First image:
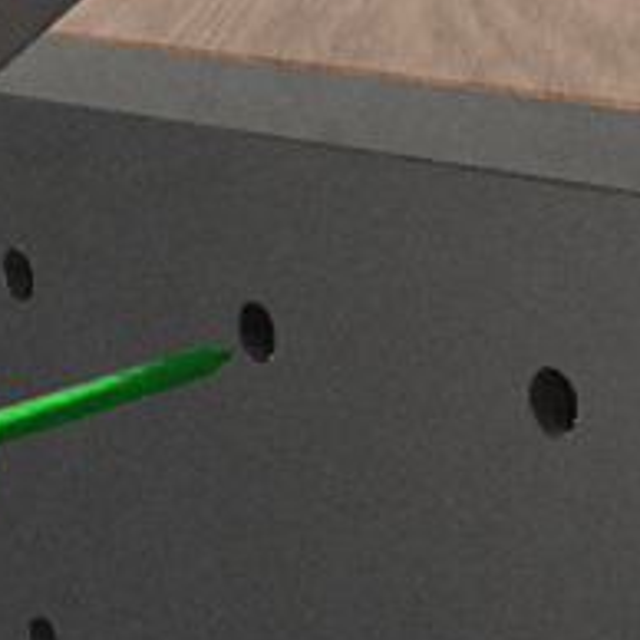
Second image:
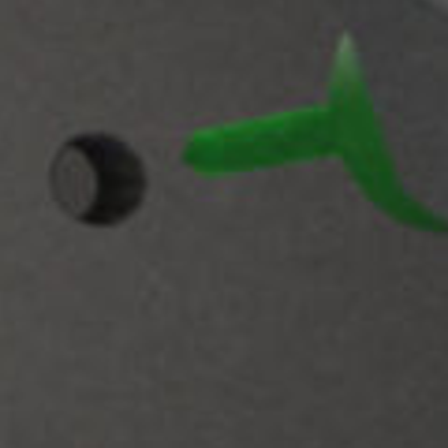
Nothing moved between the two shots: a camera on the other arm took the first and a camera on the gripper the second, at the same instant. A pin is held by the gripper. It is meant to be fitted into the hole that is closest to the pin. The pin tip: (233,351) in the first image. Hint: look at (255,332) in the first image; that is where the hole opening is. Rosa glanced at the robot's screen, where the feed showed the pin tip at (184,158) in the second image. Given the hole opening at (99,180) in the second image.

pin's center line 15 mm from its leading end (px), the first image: (91,397)
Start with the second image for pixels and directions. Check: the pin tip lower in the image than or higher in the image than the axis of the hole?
higher
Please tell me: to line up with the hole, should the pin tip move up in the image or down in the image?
down
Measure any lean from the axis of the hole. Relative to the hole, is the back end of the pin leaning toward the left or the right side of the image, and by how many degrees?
Toward the right side, 12 degrees
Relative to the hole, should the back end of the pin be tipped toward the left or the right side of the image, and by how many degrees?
Toward the left side, 12 degrees
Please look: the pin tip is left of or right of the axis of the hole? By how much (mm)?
3.6 mm right
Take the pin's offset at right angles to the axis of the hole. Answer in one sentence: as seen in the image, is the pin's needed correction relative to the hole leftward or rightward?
Its needed correction is leftward.
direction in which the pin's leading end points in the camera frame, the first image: [0.69, -0.30, 0.66]
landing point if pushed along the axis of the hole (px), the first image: (287,339)
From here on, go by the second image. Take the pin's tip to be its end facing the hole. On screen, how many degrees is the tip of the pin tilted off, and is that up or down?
3°, down
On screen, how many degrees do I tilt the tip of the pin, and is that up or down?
3°, up
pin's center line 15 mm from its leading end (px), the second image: (300,136)
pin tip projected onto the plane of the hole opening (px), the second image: (169,159)
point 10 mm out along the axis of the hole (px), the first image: (145,357)
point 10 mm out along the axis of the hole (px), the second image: (125,178)
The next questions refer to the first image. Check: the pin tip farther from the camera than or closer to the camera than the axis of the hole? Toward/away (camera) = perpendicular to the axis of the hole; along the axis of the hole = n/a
closer
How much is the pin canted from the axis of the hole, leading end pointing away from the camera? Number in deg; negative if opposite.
11
